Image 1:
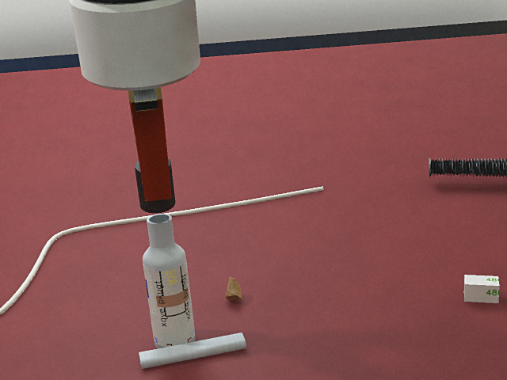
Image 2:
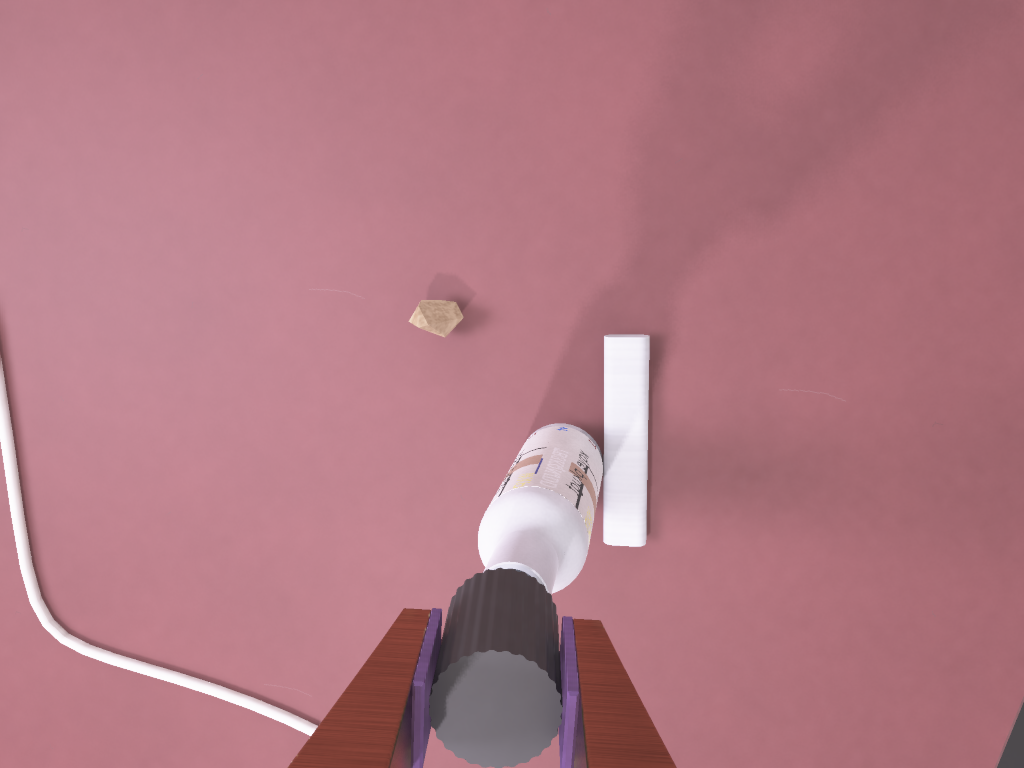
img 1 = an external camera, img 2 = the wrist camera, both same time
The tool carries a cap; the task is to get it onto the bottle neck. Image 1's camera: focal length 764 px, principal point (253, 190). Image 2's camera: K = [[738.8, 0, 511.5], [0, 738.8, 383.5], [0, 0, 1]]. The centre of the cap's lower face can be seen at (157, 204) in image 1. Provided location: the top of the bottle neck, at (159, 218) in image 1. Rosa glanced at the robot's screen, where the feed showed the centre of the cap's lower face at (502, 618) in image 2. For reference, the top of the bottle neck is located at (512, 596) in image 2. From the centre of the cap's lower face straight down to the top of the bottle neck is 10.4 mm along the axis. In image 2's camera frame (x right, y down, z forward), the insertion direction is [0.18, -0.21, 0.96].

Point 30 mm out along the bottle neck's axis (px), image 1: (153, 176)
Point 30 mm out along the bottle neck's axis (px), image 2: (483, 674)
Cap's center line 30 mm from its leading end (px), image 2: (495, 709)
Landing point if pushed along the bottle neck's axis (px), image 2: (511, 594)
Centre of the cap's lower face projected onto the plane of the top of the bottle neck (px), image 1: (159, 218)
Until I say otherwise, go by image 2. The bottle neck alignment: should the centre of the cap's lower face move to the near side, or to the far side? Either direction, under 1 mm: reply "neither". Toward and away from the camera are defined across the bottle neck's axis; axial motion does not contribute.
neither
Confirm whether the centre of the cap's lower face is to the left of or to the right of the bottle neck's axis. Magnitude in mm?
0 mm
